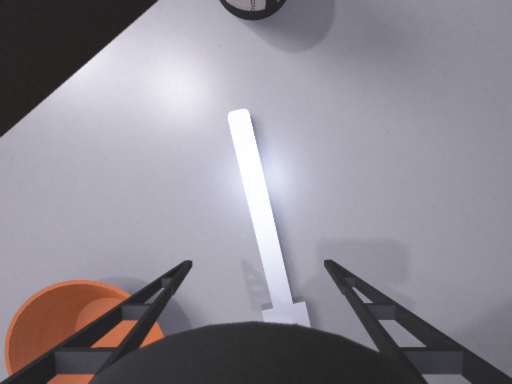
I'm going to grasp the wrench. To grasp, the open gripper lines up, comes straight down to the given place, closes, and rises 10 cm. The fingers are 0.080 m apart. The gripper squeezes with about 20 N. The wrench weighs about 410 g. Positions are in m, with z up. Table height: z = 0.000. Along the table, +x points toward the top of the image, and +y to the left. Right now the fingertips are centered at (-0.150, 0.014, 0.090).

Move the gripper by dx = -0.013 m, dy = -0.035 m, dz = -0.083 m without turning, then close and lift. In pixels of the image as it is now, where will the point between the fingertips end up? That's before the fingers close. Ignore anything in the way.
(296, 244)

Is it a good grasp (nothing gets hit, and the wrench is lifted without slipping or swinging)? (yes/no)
yes
